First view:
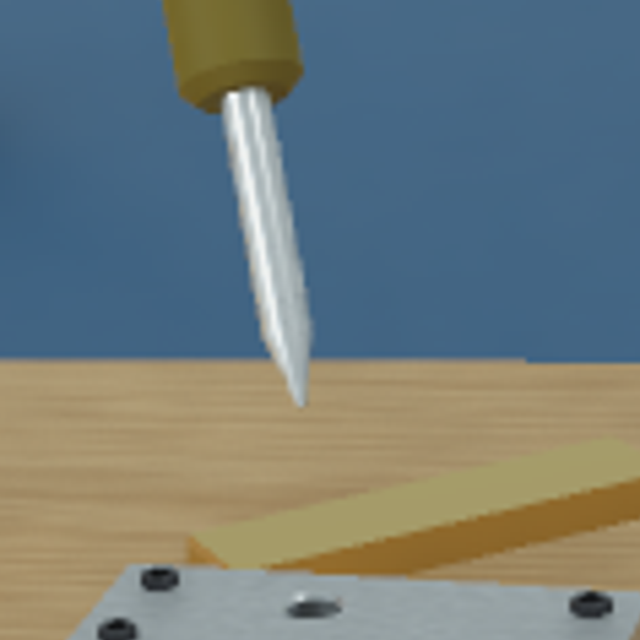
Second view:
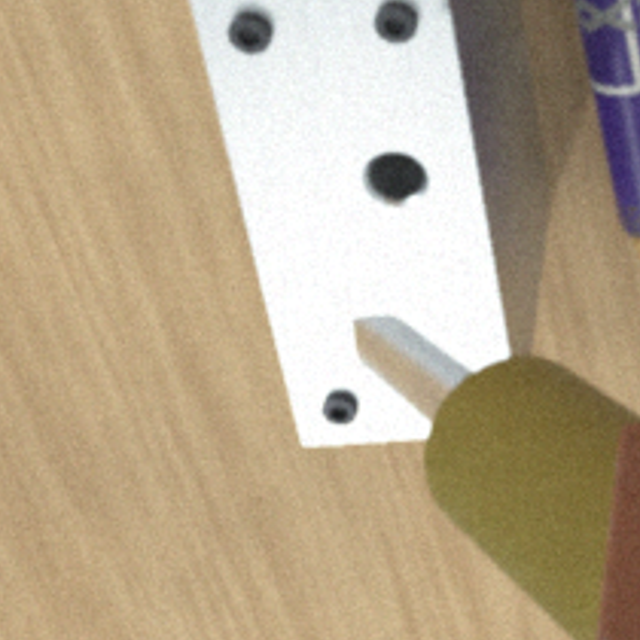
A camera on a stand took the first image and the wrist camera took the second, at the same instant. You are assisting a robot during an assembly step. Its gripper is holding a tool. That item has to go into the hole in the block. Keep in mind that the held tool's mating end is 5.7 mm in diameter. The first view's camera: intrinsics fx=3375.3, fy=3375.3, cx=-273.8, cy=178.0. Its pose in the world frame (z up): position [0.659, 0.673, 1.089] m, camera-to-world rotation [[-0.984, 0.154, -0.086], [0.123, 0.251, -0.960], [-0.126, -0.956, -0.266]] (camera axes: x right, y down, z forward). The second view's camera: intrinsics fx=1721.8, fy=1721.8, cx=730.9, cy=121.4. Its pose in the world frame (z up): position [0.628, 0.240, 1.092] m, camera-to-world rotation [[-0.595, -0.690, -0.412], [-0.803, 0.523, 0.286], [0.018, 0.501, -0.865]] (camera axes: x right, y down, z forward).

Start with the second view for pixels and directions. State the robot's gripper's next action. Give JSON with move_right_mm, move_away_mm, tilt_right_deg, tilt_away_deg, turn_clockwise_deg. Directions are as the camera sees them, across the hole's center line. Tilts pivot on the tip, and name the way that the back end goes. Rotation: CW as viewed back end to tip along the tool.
{"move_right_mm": 0.1, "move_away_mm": -1.0, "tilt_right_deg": -21, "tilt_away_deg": 28, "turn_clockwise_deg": 0}
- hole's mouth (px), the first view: [312, 605]
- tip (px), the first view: [301, 408]
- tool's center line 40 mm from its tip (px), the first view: [239, 74]
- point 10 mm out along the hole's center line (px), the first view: [305, 523]
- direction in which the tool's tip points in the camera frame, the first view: [0.12, 0.94, -0.33]
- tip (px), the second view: [354, 319]
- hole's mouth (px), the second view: [395, 179]
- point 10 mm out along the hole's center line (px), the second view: [381, 230]
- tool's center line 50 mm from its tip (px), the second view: [572, 493]
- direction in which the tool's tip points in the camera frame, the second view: [-0.50, -0.15, 0.85]
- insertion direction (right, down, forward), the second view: [-0.02, -0.50, 0.87]
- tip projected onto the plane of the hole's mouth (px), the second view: [392, 186]
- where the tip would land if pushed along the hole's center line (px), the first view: [318, 608]
